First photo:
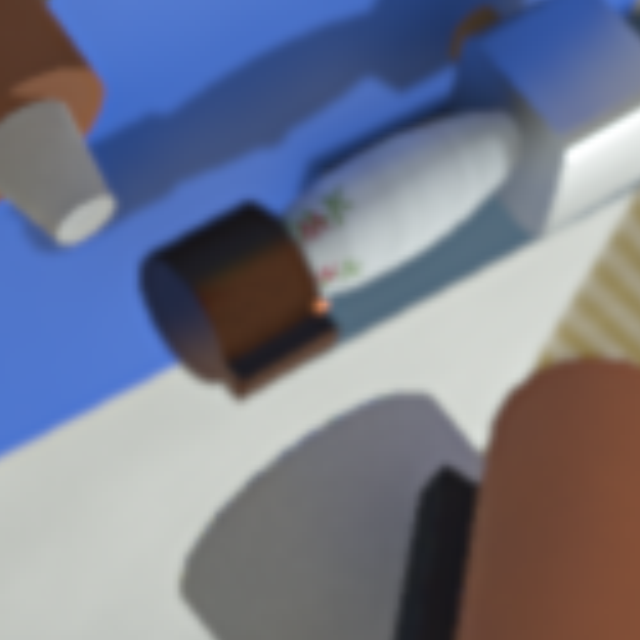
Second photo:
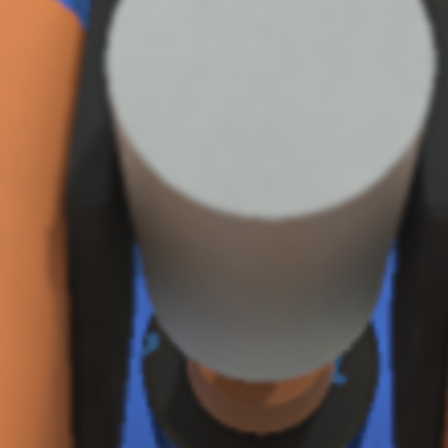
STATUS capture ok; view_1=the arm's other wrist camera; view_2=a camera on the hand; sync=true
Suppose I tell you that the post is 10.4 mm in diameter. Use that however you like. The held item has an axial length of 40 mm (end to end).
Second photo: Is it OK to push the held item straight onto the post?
Yes. It's lined up and straight, so guide it straight on.
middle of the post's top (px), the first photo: (85, 220)
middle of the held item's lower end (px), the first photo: (307, 495)
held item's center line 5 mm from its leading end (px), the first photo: (374, 578)
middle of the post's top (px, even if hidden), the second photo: (262, 321)
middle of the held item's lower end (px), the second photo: (264, 262)
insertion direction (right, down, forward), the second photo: [-0.02, 0.29, 0.96]
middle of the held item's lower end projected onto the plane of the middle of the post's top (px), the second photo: (262, 321)
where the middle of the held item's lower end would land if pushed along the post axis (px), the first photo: (85, 220)
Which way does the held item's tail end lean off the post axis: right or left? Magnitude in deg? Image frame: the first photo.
0 degrees
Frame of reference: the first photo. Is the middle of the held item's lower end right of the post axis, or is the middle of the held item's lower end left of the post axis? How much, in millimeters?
0 mm
